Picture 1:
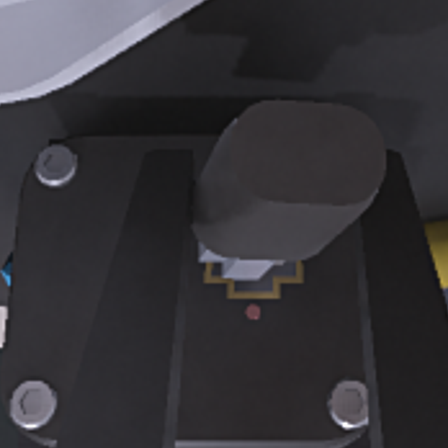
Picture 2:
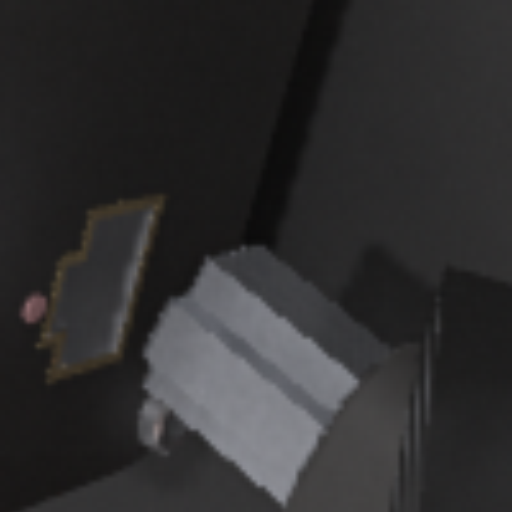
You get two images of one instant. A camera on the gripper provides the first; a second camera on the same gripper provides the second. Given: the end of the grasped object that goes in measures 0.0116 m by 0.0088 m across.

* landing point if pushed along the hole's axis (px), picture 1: x=242, y=252
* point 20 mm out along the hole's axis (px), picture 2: x=321, y=402
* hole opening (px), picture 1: x=253, y=251
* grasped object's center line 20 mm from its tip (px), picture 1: x=268, y=203
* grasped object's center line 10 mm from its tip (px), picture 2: x=300, y=396
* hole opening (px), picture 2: x=106, y=287
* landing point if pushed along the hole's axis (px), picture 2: x=111, y=266
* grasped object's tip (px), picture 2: x=199, y=313
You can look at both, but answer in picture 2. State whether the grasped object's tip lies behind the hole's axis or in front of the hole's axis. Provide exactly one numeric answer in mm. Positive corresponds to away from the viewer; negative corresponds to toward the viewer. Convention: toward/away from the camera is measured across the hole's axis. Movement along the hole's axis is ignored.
-0.8
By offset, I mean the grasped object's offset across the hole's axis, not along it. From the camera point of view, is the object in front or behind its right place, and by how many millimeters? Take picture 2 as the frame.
In front, 0.8 mm
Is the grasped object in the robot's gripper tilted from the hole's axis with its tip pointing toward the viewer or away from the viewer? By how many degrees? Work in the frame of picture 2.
5° toward
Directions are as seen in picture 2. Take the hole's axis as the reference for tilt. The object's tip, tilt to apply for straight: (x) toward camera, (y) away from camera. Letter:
y
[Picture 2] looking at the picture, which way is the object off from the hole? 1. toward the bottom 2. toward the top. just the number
2
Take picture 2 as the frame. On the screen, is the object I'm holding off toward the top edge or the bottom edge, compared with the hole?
top
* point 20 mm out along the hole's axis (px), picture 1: x=251, y=218
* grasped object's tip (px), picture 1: x=240, y=239
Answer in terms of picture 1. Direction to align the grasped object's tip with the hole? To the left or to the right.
right
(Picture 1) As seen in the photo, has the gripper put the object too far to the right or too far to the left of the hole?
It has put it too far to the left.
